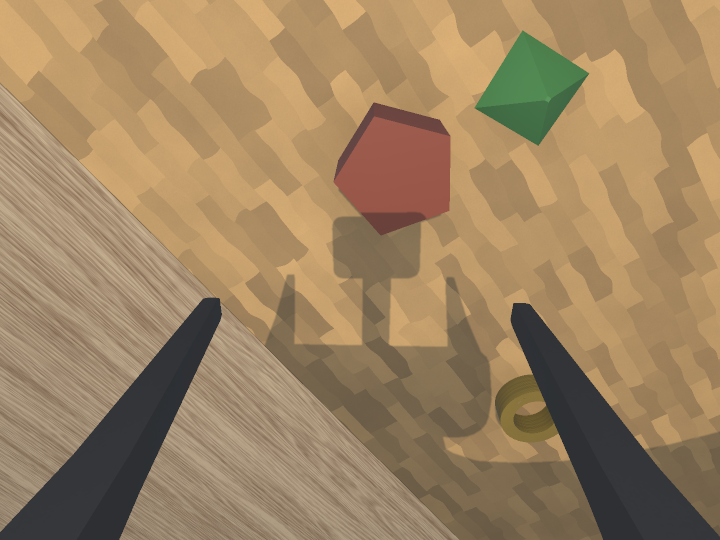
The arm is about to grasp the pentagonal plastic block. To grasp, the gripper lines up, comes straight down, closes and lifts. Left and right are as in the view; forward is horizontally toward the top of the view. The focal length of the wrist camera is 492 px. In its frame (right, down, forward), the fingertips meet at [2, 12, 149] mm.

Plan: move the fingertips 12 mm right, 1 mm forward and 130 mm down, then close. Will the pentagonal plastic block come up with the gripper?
Yes

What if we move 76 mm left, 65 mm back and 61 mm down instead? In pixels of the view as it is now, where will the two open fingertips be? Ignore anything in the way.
[113, 353] and [298, 356]

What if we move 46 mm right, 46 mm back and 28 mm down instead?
[371, 369] and [595, 373]
